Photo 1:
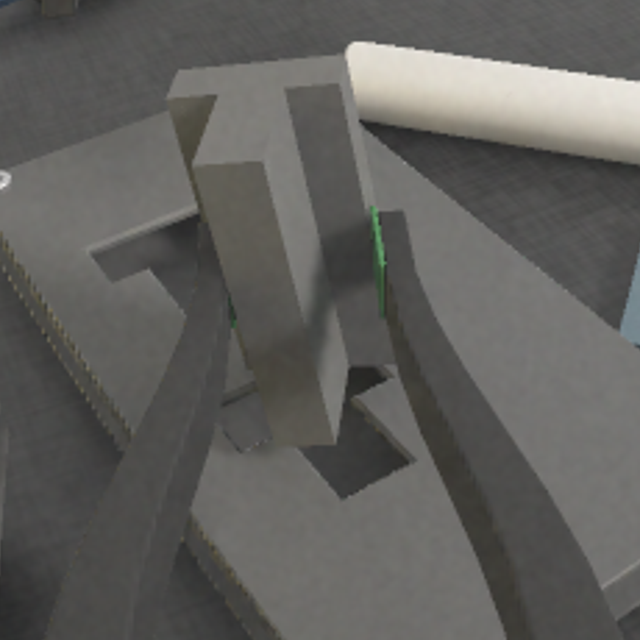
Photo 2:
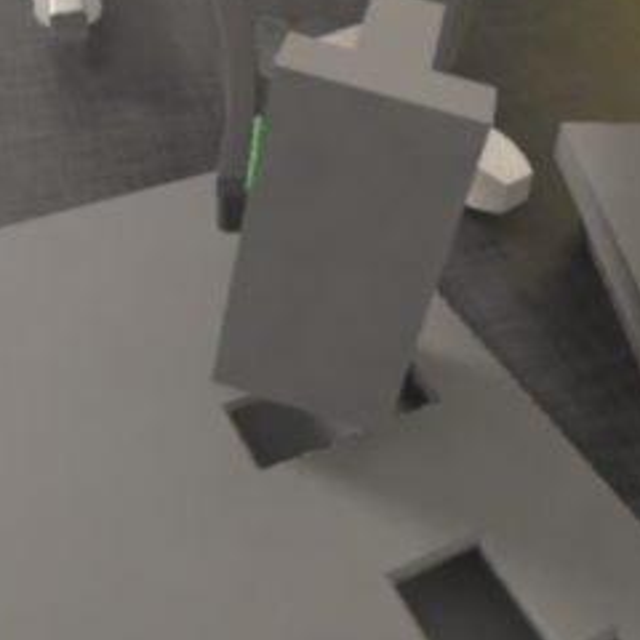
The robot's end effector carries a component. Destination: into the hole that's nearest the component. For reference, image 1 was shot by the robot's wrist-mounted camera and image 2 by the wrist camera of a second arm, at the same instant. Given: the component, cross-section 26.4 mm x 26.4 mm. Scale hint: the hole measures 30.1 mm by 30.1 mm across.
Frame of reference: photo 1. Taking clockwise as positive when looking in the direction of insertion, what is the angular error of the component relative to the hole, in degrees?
40°
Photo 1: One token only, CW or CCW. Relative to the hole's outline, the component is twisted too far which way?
CW
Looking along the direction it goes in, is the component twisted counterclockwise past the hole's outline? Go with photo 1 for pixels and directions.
No.
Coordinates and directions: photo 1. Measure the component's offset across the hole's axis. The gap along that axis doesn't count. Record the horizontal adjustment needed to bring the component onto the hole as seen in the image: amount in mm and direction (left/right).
1.4 mm right
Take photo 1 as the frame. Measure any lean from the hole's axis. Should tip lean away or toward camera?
away
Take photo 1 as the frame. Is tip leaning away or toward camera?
toward
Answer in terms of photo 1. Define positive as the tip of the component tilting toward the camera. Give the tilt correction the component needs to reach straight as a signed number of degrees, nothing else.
-2
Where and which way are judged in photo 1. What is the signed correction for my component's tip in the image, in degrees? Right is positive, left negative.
-8°
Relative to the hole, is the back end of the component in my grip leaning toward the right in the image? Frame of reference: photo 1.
No
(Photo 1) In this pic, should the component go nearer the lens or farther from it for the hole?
Nearer
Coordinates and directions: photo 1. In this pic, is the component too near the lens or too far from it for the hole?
Too far
